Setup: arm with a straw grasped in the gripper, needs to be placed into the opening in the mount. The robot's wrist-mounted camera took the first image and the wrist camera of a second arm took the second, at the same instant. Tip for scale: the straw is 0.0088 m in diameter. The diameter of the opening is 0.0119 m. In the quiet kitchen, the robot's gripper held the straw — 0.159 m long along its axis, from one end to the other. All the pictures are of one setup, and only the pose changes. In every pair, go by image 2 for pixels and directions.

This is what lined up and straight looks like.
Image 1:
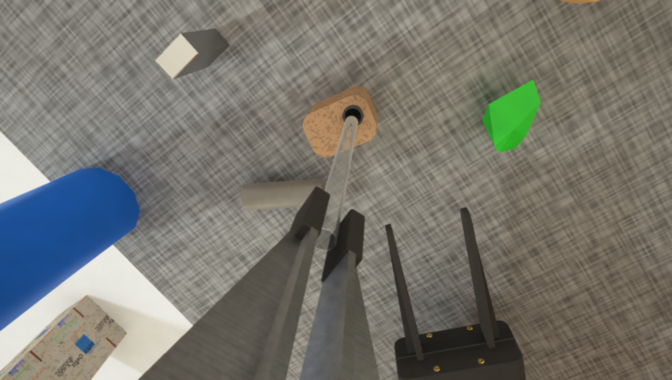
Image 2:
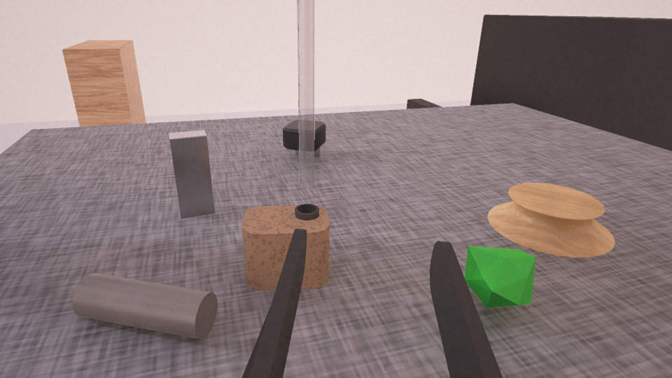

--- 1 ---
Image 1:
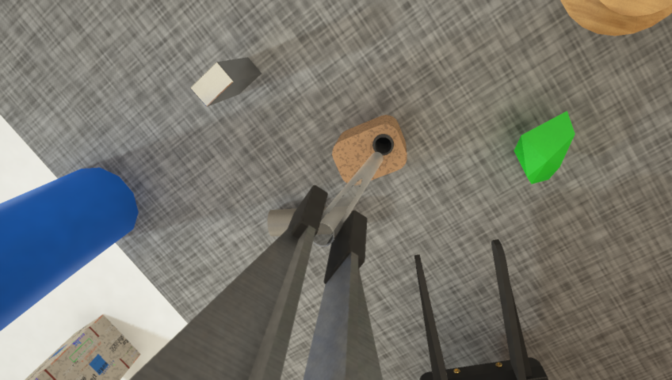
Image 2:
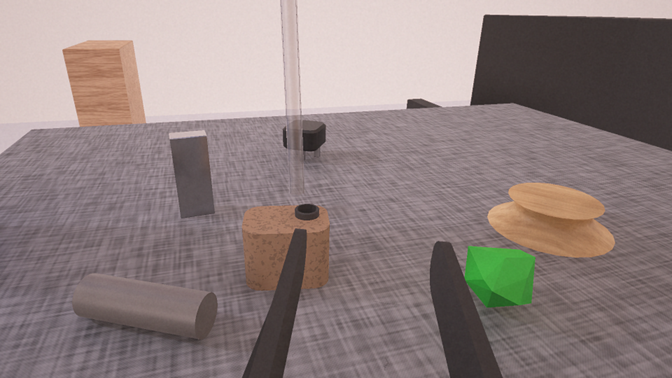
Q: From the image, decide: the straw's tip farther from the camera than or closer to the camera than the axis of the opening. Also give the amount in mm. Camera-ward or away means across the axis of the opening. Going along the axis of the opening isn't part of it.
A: closer, 4.2 mm

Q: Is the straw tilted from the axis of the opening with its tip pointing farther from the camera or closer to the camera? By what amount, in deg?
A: closer, 7 degrees

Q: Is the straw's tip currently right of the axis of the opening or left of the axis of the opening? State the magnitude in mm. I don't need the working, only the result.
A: left, 5.7 mm

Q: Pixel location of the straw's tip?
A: x=297, y=192

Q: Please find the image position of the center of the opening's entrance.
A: x=307, y=208

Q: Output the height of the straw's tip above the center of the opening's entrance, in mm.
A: 12.5 mm

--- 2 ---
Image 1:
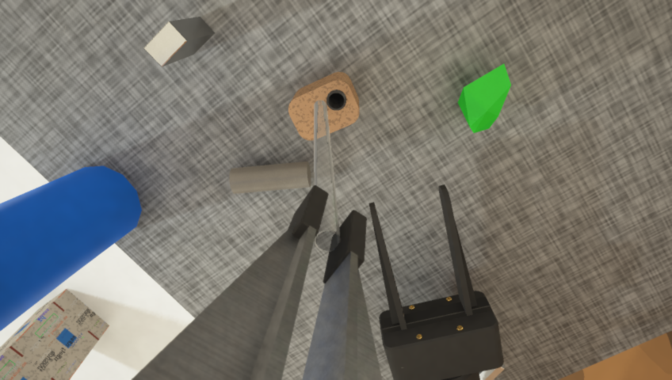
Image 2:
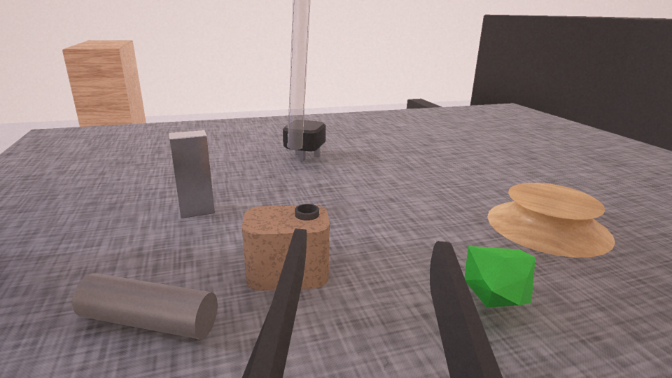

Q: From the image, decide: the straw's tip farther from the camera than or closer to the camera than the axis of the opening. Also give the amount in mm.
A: farther, 7.7 mm

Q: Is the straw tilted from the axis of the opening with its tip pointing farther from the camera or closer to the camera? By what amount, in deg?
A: farther, 4 degrees

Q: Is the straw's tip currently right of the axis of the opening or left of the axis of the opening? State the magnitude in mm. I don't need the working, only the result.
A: left, 6.7 mm

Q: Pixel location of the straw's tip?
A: x=294, y=146

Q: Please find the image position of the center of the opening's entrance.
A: x=307, y=208

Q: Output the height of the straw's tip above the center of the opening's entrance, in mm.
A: 36.4 mm
